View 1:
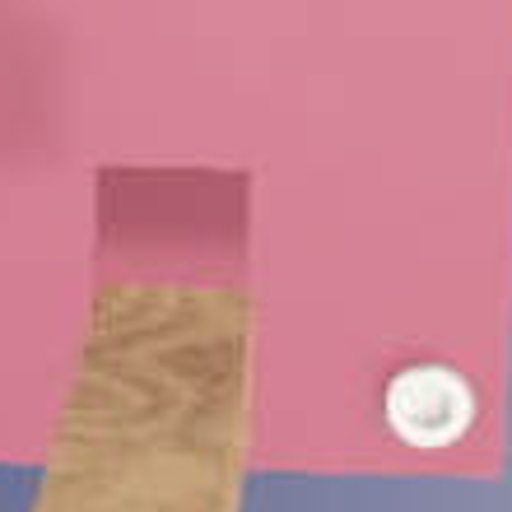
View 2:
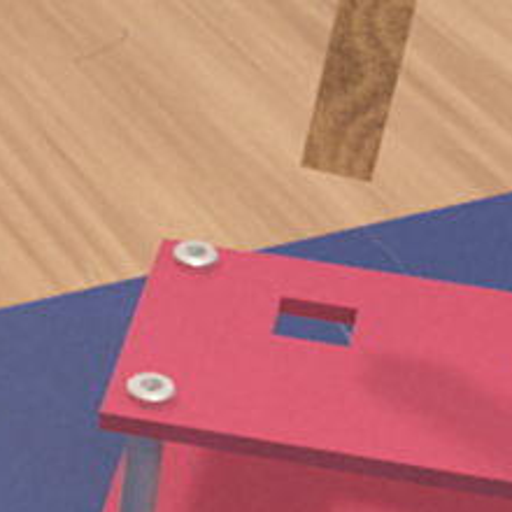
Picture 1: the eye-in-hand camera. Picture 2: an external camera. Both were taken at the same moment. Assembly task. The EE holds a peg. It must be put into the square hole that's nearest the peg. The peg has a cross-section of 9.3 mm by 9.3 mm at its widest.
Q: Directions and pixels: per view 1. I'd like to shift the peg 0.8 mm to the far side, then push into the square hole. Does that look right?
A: No. That move goes the wrong way. Tilt the peg's tail end 4 degrees right, pivoting on its tip. Move the peg 0.8 mm to the near side. Then slide it straight in.
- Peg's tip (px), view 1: [176, 359]
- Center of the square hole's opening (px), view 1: [171, 242]
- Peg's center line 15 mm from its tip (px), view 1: [159, 438]
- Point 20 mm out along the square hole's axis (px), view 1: [175, 326]
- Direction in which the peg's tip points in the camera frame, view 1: [0.10, -0.25, 0.96]
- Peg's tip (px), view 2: [339, 158]
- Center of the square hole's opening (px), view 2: [314, 321]
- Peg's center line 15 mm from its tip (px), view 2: [364, 54]
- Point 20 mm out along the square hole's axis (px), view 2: [334, 190]
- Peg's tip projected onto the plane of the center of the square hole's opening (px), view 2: [315, 318]
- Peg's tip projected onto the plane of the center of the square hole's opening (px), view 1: [172, 253]
